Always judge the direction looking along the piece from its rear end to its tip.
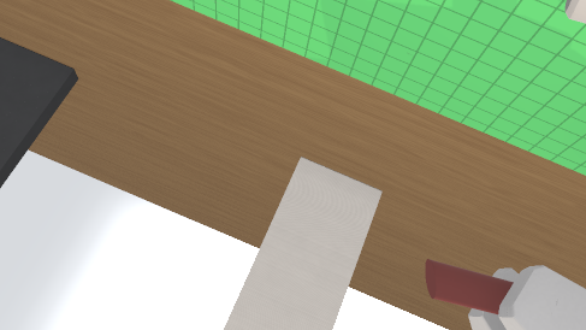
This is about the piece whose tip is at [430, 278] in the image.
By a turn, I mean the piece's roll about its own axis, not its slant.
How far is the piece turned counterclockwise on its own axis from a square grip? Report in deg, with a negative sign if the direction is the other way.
-28
